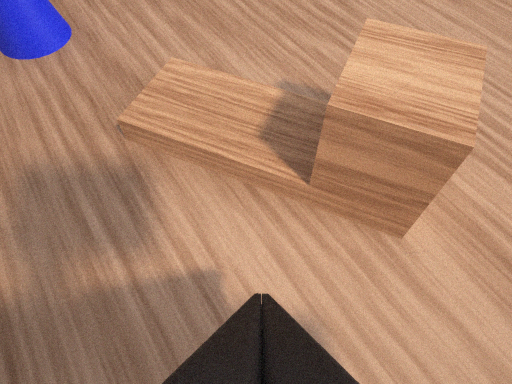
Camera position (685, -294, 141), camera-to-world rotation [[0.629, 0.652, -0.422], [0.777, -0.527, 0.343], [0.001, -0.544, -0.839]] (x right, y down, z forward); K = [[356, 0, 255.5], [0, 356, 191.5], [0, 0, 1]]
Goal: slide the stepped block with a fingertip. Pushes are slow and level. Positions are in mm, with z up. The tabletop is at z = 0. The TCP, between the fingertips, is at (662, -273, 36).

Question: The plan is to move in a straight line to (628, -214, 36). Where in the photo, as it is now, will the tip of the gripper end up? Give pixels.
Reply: (321, 134)

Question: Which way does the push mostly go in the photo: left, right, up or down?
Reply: up

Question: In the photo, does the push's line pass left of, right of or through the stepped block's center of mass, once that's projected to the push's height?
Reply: Through it

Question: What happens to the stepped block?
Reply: It slides along with almost no turn.

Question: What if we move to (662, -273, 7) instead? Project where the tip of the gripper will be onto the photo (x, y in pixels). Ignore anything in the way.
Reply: (261, 321)

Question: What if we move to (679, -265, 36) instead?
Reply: (321, 323)
